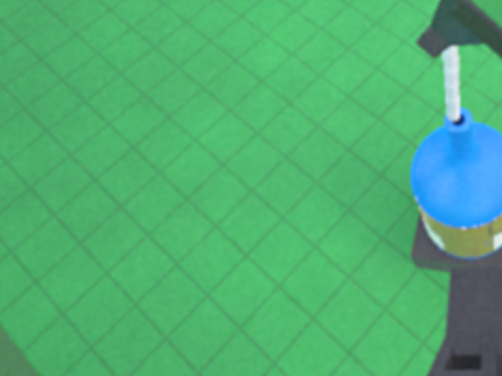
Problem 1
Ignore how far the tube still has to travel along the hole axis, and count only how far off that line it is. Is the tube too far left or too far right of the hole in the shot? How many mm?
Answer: Left, 2.1 mm

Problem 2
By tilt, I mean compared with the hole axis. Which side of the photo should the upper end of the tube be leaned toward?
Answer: The left.

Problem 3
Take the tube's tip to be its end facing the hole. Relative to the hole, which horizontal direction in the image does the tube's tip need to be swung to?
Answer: Right
